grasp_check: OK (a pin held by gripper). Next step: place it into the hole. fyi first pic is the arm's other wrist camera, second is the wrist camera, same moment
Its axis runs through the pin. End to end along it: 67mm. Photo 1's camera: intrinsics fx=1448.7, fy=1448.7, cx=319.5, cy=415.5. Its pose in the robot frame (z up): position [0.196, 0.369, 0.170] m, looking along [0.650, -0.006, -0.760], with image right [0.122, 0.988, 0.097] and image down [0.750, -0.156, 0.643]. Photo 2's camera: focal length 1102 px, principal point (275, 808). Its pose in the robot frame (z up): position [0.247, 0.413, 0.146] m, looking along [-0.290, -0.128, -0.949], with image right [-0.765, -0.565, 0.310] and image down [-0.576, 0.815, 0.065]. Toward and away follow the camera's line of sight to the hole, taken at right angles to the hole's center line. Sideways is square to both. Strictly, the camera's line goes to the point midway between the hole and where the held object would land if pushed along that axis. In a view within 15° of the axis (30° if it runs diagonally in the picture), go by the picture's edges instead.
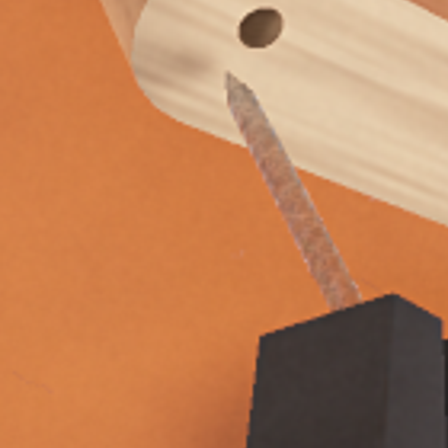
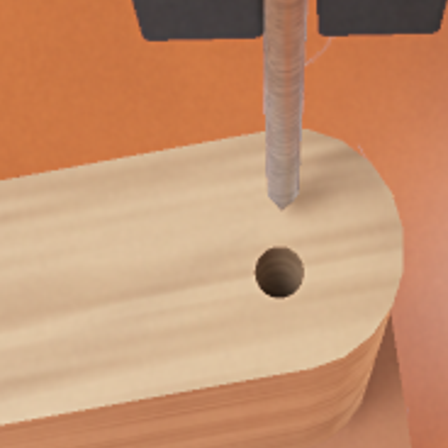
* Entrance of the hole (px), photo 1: (260, 28)
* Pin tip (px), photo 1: (227, 73)
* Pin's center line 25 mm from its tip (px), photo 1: (338, 289)
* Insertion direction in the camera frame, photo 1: [-0.34, -0.74, 0.58]
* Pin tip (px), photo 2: (282, 208)
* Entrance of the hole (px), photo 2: (279, 272)
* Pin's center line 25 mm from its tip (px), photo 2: (285, 12)
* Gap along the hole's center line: 1 mm
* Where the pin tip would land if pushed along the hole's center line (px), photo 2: (282, 214)
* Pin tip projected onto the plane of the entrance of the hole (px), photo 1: (222, 64)

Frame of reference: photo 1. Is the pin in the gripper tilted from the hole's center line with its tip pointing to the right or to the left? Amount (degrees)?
0°

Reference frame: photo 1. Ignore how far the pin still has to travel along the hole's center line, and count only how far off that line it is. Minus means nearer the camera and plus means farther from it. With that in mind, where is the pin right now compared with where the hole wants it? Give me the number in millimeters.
+1 mm

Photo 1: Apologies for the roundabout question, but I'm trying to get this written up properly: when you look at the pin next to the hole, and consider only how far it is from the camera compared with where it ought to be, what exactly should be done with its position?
Move it closer to the camera

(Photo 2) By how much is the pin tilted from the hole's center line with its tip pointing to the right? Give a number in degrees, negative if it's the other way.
0

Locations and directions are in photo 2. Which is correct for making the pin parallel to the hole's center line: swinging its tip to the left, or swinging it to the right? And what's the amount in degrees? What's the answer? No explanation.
0°
